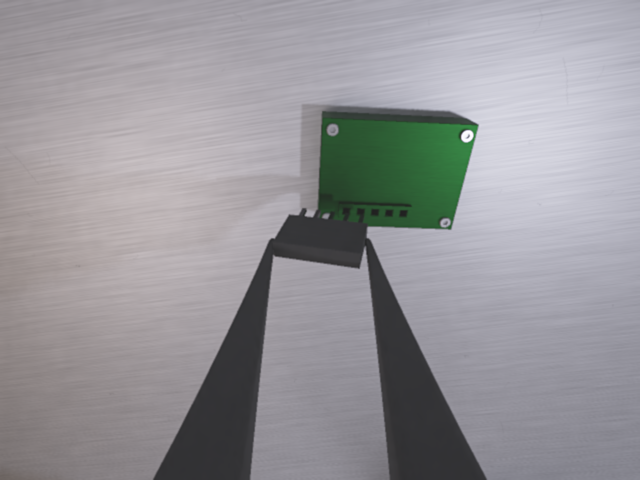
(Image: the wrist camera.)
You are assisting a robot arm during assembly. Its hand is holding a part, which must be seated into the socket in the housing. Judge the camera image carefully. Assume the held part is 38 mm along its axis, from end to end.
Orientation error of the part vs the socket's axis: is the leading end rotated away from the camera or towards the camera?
Towards
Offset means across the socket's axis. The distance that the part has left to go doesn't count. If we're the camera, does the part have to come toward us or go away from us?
away from us
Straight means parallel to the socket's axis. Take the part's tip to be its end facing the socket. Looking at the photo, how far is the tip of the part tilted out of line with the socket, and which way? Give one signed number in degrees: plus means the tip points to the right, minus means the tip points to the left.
15°
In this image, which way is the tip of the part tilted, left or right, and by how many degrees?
Right, 15 degrees
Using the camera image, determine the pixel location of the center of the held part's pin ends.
(332, 213)
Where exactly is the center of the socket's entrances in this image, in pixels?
(375, 212)
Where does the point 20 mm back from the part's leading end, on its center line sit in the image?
(324, 233)
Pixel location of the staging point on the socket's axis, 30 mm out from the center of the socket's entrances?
(383, 239)
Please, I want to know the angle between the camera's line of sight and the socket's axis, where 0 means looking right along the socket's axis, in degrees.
27
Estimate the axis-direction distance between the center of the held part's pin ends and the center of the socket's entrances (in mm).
4.4
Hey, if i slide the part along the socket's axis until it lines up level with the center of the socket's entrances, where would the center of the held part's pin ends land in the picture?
(332, 209)
